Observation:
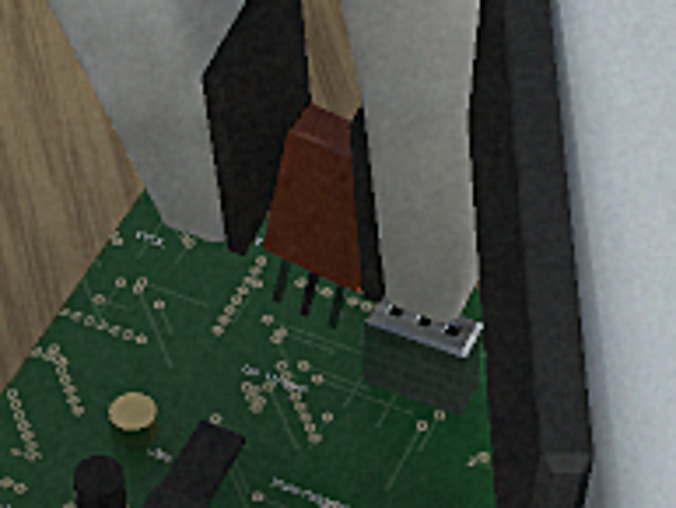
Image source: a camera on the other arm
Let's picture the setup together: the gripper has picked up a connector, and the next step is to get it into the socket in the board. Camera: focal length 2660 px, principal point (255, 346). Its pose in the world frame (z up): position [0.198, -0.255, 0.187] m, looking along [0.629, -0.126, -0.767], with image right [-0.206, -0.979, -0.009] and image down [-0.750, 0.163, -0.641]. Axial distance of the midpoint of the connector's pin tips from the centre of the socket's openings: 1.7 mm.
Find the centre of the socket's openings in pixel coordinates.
(424, 319)
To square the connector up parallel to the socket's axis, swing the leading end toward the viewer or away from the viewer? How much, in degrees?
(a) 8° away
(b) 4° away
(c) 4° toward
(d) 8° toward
c
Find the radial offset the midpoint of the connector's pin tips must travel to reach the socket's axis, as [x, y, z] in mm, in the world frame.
[-1.5, -9.8, 0.0]
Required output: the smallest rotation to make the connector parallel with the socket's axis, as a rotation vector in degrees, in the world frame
[-7, 5, 0]
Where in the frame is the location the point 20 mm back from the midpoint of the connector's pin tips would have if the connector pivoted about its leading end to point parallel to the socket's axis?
(306, 143)
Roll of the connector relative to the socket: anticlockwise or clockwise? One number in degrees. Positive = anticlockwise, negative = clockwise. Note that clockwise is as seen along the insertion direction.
0
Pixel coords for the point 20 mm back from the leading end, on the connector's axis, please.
(343, 157)
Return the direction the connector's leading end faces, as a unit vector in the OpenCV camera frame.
[-0.13, 0.58, 0.80]
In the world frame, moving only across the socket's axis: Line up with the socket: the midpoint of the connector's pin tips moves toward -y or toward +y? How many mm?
-y, 9.8 mm
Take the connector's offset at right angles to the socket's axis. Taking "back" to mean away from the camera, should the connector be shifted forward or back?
back
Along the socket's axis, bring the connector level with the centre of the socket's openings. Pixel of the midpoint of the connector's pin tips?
(305, 325)
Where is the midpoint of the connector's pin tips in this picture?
(305, 312)
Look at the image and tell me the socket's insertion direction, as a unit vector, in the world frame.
[0.00, 0.00, -1.00]
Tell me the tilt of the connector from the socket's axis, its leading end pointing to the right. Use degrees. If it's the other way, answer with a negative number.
-8
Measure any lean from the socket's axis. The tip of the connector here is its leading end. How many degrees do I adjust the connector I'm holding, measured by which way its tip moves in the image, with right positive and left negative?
8°
